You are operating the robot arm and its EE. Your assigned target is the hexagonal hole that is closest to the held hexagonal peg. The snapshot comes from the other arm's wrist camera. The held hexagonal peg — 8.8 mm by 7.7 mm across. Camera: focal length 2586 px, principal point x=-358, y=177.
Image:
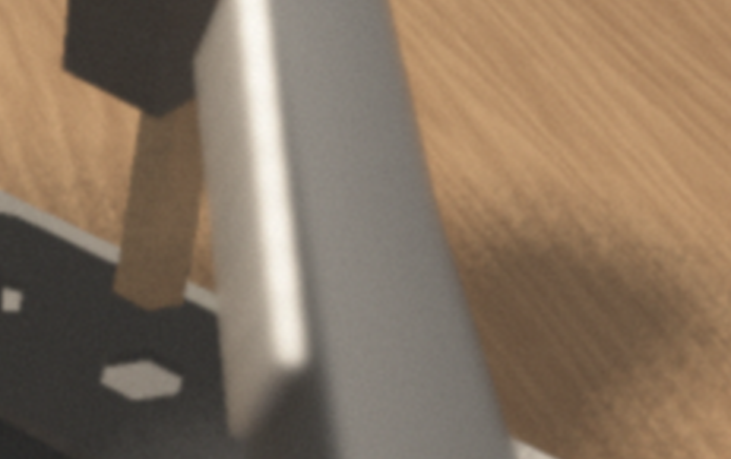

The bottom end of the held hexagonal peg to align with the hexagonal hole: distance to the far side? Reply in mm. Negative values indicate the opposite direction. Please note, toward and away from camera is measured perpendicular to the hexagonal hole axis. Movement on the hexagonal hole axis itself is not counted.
0
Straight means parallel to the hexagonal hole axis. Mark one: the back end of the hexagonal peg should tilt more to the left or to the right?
left
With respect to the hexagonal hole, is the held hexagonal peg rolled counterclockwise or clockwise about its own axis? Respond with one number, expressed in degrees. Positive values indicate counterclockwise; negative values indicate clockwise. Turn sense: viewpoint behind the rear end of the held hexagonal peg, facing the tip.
2
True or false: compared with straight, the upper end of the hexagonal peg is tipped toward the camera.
True
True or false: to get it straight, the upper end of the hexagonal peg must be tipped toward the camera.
False
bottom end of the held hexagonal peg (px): x=150, y=288
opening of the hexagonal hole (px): x=141, y=374
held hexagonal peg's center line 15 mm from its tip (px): x=168, y=177
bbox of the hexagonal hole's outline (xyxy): [99, 350, 183, 398]
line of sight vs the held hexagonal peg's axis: 54 deg
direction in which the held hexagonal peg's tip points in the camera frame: [-0.01, 0.82, 0.57]
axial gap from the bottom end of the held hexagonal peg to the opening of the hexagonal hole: 11 mm
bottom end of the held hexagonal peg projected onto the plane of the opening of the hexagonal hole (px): x=144, y=372
